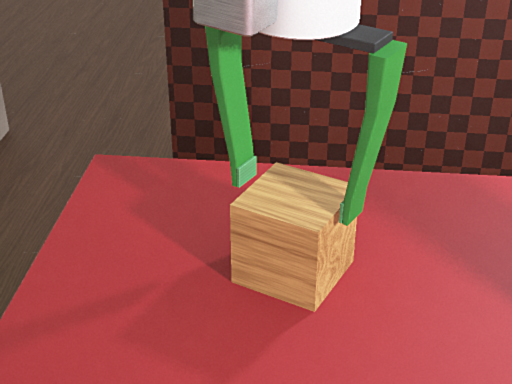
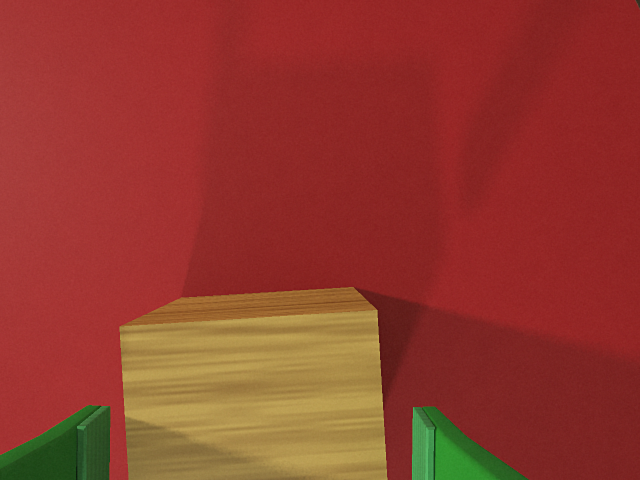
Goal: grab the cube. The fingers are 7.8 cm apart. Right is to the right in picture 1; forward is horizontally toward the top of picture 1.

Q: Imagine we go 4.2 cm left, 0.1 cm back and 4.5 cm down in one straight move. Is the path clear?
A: No.
